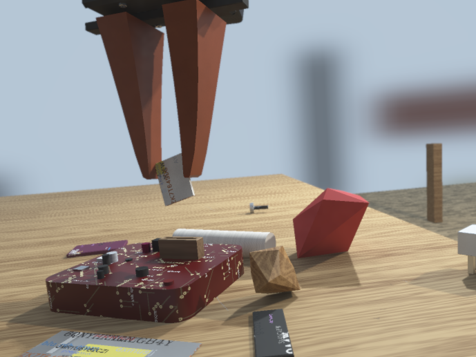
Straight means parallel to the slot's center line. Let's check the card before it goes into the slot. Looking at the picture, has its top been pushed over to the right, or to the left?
Left
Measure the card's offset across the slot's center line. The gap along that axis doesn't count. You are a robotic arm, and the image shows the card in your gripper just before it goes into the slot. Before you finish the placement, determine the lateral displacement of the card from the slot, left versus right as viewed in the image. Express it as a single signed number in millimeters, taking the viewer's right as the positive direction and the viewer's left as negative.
+2 mm
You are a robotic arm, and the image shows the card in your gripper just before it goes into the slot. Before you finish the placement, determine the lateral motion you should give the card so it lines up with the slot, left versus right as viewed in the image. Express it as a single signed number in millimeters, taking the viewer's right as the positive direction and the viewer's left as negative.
-2 mm
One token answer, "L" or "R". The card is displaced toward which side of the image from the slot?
R
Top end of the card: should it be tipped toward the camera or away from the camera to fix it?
toward
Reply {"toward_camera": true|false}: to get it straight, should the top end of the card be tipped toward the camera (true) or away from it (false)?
{"toward_camera": true}
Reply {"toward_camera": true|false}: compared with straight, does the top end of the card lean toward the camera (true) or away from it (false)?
{"toward_camera": false}
